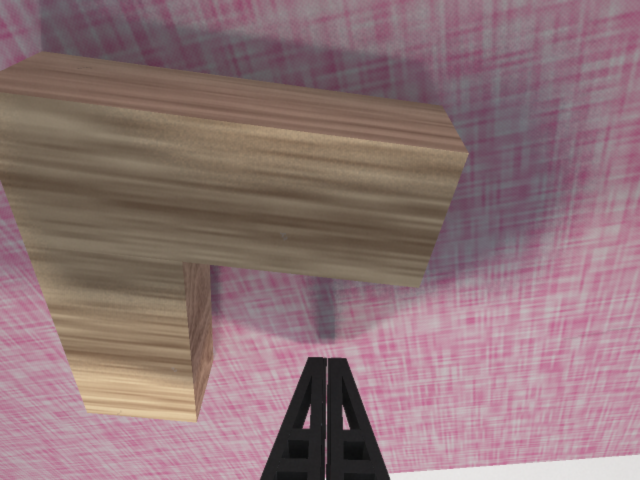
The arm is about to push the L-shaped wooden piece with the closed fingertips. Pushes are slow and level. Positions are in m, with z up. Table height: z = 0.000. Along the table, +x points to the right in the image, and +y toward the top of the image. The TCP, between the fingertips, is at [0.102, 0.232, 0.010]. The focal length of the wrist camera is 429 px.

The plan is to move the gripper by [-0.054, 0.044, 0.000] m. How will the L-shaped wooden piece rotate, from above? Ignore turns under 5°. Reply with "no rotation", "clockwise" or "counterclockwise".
clockwise

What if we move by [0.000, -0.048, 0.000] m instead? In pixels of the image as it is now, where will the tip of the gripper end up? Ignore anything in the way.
[325, 455]

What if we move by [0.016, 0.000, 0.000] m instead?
[385, 370]

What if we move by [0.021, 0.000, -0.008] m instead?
[401, 347]
